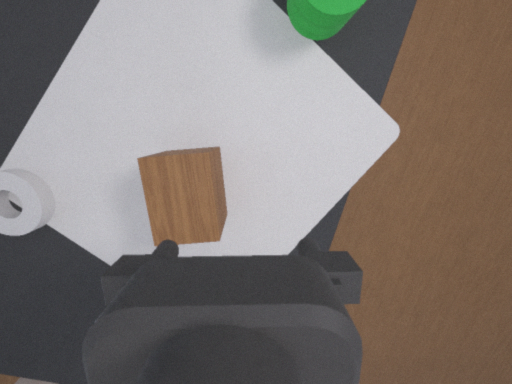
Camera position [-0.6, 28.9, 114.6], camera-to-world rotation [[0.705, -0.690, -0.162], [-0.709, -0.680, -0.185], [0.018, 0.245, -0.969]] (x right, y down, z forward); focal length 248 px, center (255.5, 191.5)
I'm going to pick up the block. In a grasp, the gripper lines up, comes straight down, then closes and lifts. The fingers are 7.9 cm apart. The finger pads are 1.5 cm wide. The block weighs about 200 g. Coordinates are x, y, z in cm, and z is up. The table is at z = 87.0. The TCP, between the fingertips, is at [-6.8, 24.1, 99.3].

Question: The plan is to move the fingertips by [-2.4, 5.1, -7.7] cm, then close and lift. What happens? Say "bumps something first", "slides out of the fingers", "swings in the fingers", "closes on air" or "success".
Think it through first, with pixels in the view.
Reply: Open fingertips: [144, 193] and [228, 192]
Their height above the table: 4.6 cm
Way in: clear.
The fingers overlap it by 2.7 cm from their tips.
Width at the pads: 5.8 cm
Once gripped, the pads press on it head-on.
Weight: about 200 g
Center of mass: [190, 191], 0.2 cm horizontally from the middle of where it's gripped
The pads can hold that.
Answer: success

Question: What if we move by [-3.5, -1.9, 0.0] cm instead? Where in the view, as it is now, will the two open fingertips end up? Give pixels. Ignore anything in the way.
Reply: [167, 298] and [279, 296]

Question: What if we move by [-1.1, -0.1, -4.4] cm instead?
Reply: [186, 235] and [278, 233]

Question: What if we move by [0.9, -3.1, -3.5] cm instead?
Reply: [227, 245] and [322, 244]

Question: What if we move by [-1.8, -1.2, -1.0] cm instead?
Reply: [179, 269] and [287, 267]
